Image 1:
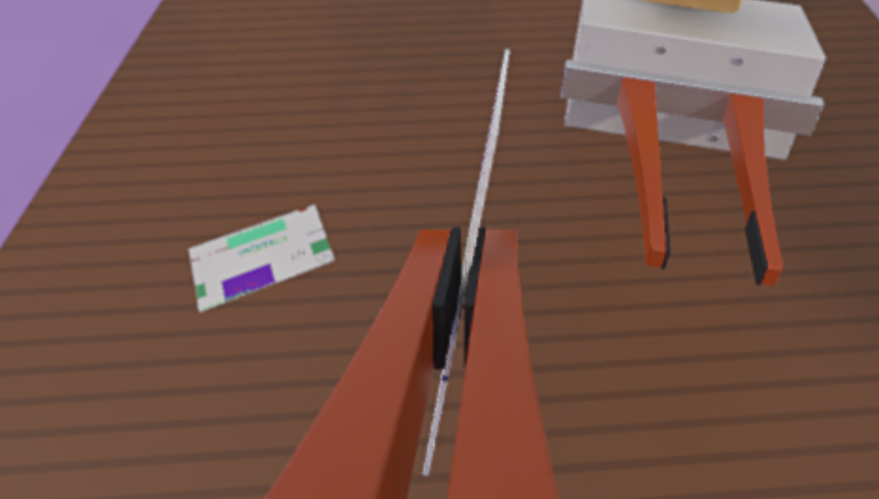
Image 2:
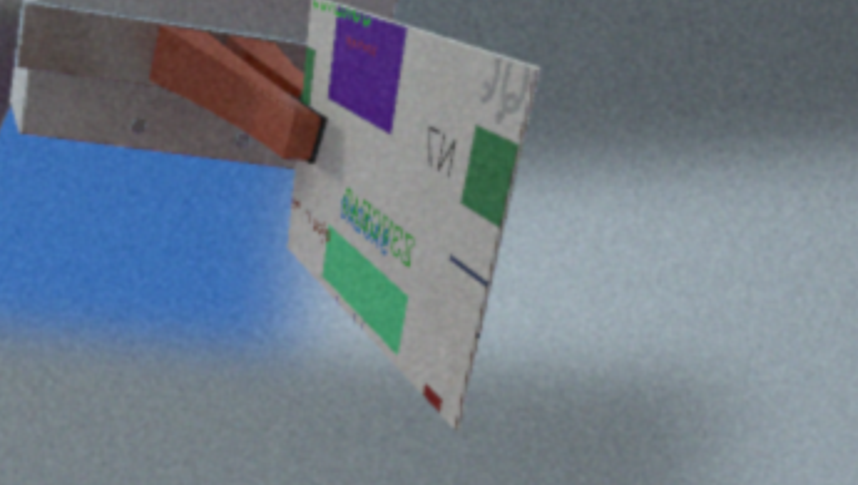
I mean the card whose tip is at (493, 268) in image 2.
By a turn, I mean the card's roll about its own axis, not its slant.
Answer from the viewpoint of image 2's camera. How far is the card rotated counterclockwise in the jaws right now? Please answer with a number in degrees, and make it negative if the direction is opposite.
+11
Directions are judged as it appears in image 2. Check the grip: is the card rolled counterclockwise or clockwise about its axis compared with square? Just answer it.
counterclockwise
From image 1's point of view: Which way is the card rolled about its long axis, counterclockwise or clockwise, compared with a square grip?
clockwise
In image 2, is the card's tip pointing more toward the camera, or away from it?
toward
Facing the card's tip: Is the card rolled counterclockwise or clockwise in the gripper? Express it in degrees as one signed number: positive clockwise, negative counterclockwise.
-11
